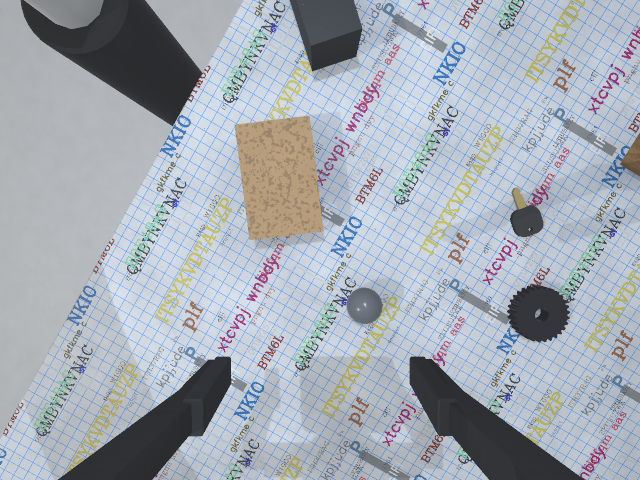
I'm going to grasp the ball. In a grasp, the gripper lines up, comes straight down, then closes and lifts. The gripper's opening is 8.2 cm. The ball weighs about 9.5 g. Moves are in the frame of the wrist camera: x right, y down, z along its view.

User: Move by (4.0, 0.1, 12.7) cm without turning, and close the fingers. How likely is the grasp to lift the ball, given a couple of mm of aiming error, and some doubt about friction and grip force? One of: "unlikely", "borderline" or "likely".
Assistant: unlikely

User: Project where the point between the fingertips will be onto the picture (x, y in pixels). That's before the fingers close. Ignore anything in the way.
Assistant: (367, 311)

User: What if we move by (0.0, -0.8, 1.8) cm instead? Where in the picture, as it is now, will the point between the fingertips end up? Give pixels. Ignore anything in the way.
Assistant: (320, 340)

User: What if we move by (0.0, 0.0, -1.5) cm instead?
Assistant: (320, 384)

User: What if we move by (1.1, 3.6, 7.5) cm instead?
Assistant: (336, 379)

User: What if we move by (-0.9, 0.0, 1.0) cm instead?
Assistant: (301, 362)

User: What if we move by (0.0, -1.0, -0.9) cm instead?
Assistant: (320, 356)

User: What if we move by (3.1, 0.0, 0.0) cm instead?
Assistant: (388, 370)

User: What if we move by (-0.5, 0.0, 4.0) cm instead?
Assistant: (311, 343)

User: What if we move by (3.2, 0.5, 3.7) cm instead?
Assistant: (375, 354)
